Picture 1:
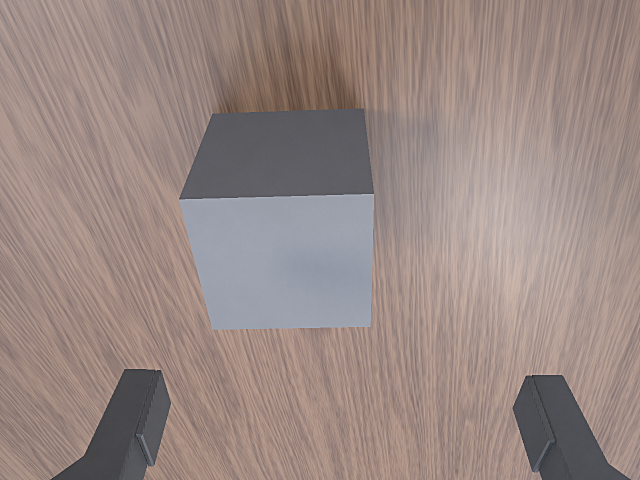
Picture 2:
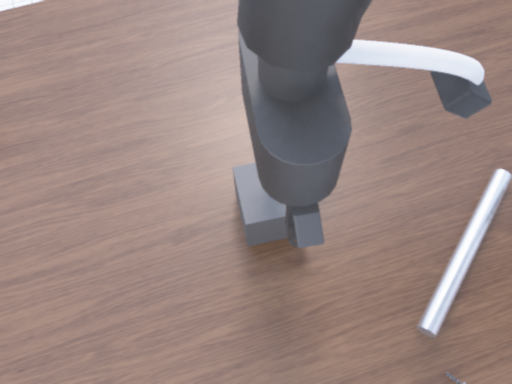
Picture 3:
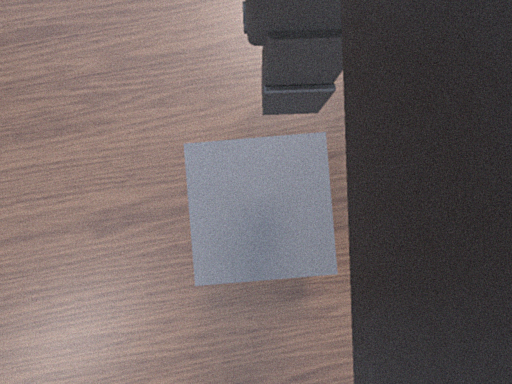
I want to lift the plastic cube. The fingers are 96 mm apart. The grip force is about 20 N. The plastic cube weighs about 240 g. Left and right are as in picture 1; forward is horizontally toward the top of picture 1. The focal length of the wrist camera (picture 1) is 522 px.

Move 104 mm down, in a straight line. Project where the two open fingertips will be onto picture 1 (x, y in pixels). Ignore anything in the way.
[225, 180] and [449, 183]

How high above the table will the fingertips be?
18 mm

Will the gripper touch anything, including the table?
Yes

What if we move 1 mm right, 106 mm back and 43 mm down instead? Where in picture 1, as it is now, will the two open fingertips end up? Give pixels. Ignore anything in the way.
[233, 444] and [440, 448]

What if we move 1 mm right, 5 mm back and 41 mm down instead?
[200, 291] and [482, 295]

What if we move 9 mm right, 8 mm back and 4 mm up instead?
[201, 414] and [548, 420]

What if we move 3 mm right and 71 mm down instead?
[219, 227] and [472, 230]

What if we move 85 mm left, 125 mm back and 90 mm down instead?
[95, 383] and [266, 385]

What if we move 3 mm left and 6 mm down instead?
[160, 367] and [500, 372]
